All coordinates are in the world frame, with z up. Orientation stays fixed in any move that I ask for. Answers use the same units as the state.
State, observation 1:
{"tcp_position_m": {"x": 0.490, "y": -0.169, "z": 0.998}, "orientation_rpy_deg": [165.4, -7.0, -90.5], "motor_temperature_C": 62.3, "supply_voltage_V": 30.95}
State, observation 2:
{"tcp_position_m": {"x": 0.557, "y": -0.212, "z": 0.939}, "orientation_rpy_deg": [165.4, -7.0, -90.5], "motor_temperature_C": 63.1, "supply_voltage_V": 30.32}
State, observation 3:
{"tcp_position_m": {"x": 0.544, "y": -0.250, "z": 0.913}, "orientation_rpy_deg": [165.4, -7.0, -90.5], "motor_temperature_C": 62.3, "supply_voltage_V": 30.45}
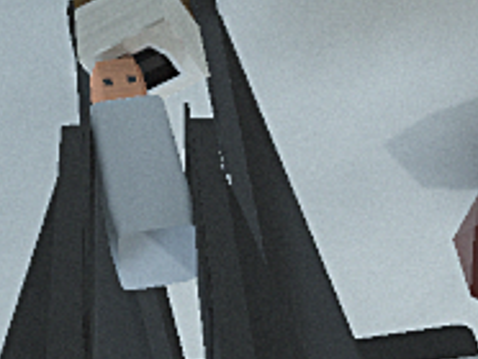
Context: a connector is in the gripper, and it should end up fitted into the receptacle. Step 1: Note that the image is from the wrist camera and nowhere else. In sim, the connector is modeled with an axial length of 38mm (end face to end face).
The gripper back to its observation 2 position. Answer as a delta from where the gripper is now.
{"x": 0.013, "y": 0.038, "z": 0.026}
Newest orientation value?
[165.4, -7.0, -90.5]
